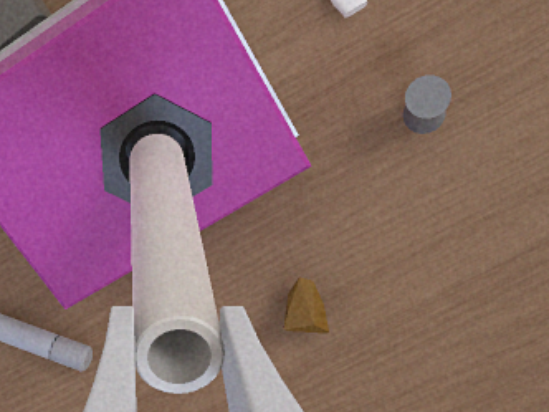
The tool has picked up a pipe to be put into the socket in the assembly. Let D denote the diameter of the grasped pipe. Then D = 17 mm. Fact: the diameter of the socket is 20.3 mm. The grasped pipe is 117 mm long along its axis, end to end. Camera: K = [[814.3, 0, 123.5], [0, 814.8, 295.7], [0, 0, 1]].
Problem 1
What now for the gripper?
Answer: It's lined up and straight, so guide it straight in.
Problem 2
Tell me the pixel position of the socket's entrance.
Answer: [156, 157]
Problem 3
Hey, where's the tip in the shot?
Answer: [156, 160]
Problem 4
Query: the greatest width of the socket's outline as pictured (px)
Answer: 64 px
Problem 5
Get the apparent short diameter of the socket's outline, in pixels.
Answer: 61 px
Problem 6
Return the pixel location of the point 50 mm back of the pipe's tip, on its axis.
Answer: [163, 220]
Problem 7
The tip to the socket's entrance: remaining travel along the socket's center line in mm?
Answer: 1.3 mm
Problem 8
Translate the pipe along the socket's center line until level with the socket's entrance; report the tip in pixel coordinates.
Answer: [156, 159]
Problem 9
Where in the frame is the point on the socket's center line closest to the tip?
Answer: [157, 159]
